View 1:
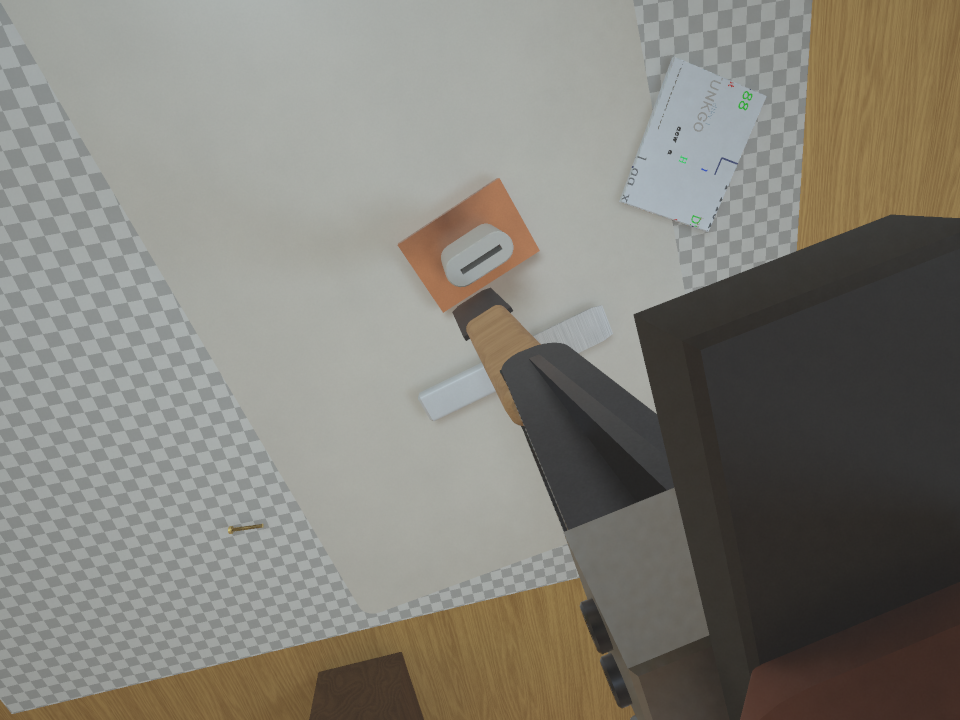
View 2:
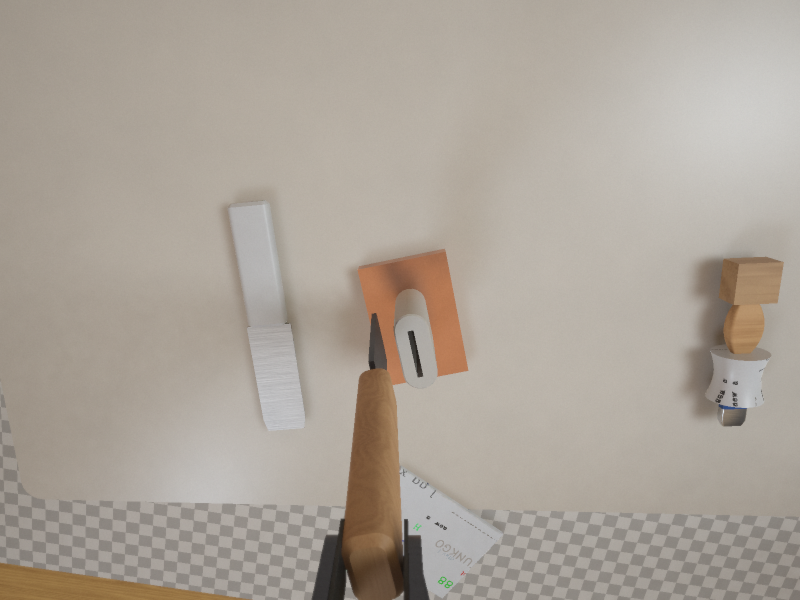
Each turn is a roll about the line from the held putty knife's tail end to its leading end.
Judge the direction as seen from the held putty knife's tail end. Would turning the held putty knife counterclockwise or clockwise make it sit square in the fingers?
clockwise
